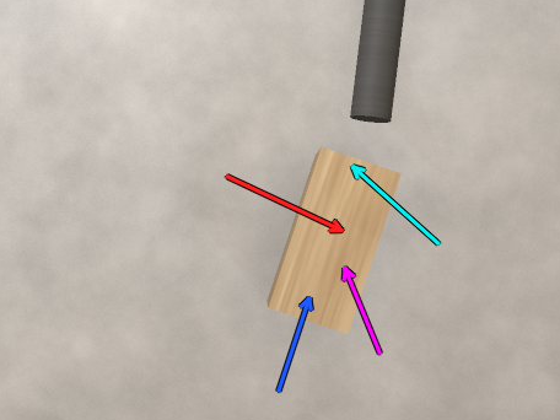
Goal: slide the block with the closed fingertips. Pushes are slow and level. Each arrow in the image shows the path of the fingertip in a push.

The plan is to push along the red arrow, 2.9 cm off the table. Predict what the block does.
It slides, and turns clockwise by about 20° (seen from above).
